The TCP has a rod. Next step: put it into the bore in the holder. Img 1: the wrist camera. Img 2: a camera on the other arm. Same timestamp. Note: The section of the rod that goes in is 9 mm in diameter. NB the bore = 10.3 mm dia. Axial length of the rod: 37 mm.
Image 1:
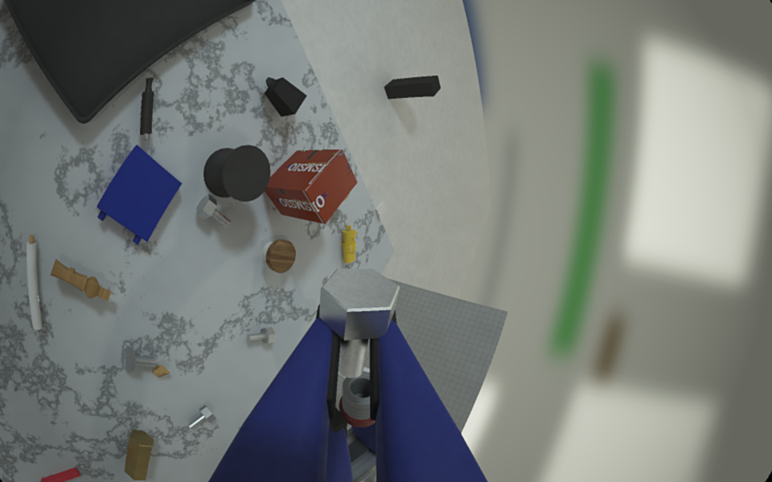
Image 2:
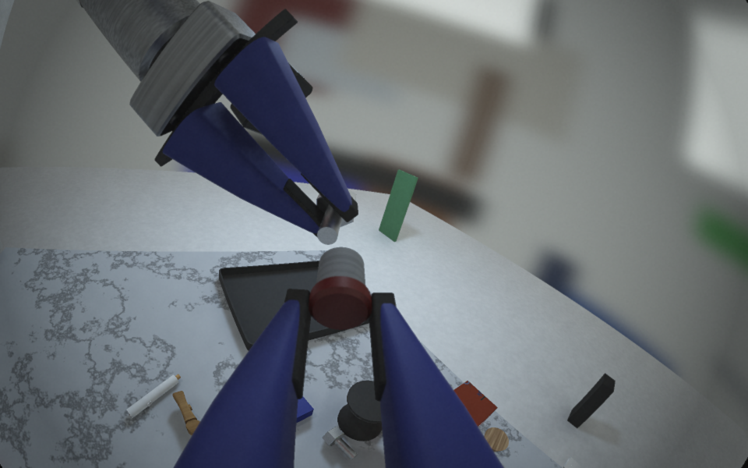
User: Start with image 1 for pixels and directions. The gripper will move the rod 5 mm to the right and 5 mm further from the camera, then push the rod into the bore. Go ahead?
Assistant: No. Swing the rod's tail end 3 deg to the left and 4 deg nearer to the camera, pivoting on its tip. Then make that move, and push it straight in.
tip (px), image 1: (350, 368)
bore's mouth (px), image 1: (362, 386)
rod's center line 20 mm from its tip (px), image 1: (355, 329)
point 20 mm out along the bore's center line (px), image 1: (365, 359)
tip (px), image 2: (327, 236)
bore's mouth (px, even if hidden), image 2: (341, 264)
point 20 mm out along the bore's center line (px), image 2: (342, 236)
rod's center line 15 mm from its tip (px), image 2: (332, 220)
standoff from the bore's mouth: 20 mm
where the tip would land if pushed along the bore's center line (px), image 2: (323, 264)
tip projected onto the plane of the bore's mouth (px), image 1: (349, 394)
